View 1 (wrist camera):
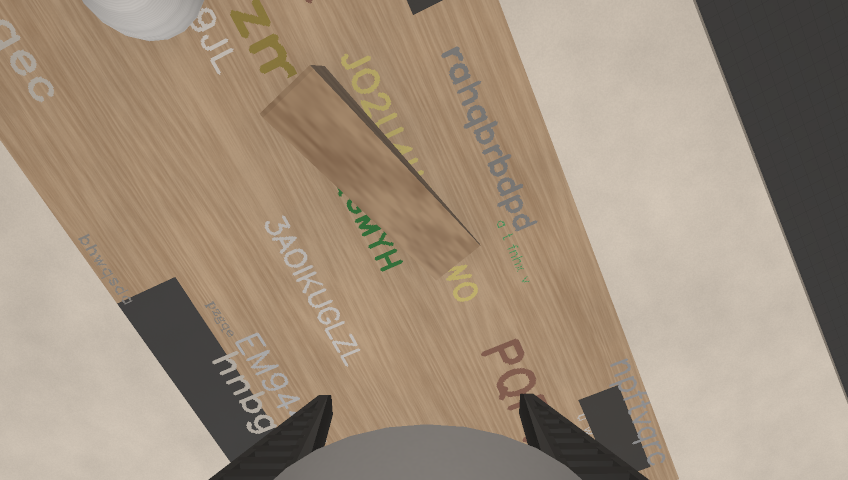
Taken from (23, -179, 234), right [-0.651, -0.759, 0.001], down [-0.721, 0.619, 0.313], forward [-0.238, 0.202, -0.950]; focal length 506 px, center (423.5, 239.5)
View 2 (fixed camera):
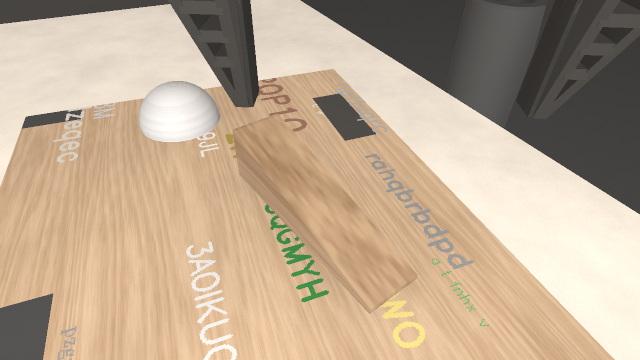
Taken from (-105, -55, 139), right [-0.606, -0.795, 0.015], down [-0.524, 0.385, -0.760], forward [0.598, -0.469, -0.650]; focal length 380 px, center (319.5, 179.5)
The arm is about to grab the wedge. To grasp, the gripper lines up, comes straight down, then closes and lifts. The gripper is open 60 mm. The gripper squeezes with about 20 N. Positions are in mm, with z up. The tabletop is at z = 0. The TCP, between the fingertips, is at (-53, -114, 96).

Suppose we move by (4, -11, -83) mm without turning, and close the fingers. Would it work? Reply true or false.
false

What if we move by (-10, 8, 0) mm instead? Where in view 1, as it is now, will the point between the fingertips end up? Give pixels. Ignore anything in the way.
(426, 437)

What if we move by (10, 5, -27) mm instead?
(398, 349)
